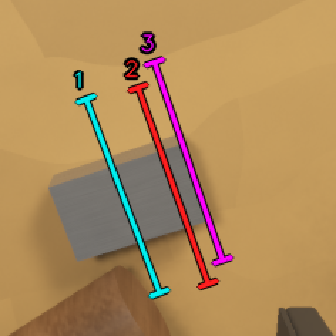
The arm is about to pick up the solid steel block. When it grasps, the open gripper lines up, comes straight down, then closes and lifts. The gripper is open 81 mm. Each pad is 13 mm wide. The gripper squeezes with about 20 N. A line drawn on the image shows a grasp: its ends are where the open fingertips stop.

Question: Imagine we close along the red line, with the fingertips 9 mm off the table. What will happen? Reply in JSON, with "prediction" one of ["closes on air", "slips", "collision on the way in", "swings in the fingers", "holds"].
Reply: {"prediction": "holds"}
